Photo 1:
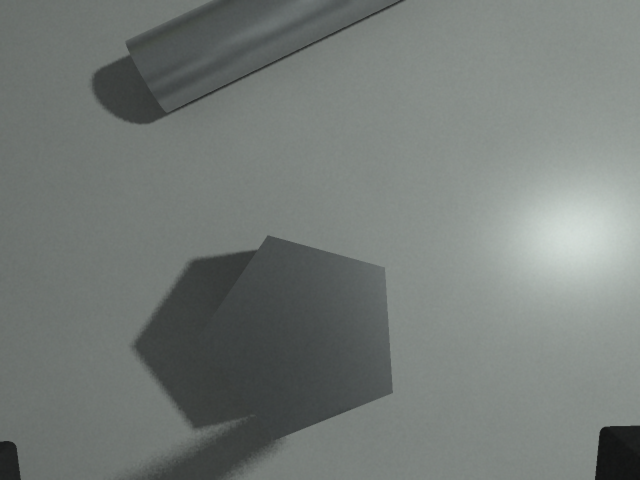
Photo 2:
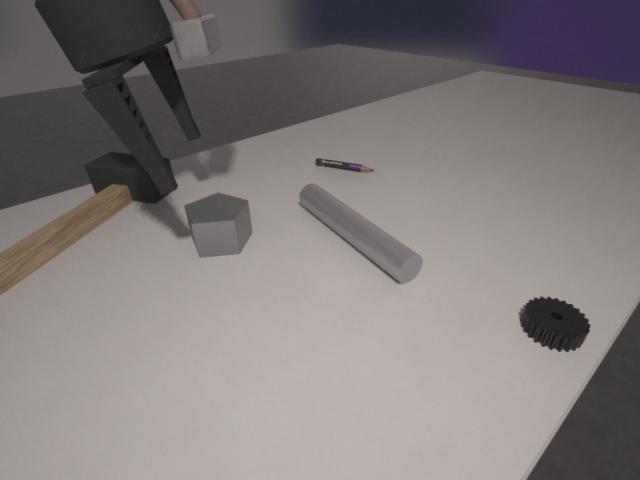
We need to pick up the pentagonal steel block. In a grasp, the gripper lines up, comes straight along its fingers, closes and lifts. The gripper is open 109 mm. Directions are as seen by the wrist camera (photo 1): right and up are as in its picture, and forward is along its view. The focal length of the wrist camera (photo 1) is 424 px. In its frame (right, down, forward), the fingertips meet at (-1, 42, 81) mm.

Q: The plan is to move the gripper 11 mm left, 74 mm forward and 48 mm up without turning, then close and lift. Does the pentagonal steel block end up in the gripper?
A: No
